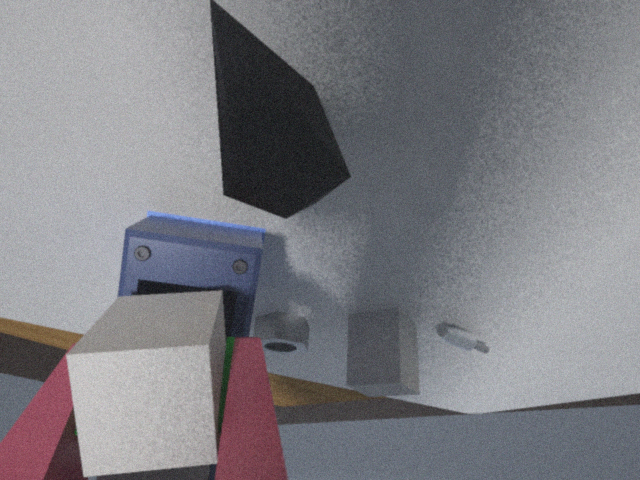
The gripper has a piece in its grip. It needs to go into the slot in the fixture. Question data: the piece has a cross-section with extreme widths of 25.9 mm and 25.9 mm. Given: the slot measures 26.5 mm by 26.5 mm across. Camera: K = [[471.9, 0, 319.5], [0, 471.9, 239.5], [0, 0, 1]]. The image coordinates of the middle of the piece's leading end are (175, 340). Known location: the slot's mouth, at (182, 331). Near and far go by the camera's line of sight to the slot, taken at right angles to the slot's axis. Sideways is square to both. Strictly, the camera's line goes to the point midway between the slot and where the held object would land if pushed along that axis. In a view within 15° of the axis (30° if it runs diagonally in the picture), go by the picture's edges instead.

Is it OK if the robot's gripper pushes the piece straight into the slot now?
No. Tilt the piece's rear end 2 deg to the near side, pivoting on its leading end. Twist it 12 deg clockwise, as seen from its rear end. Shift the piece 0.08 cm right and 0.05 cm to the near side. Then push it straight in.
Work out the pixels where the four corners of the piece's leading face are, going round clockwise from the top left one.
(119, 296), (222, 290), (228, 381), (129, 389)
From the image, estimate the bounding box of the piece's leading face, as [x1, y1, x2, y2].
[119, 290, 228, 389]
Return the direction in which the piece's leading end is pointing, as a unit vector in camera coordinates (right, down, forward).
[-0.13, -0.20, 0.97]
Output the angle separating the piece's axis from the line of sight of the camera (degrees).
25 deg
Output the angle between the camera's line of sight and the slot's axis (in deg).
22 deg
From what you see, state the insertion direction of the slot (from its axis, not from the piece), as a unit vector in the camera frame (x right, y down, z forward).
[-0.13, -0.16, 0.98]
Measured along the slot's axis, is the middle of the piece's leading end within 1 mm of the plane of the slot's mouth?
No
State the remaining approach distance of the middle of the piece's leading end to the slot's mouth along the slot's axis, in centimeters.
0.57 cm
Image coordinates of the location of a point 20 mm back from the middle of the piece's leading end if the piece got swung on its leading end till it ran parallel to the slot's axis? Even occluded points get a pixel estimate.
(160, 373)
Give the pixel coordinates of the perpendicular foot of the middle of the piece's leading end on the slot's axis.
(179, 339)
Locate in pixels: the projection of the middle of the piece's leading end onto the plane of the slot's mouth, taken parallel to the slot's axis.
(179, 332)
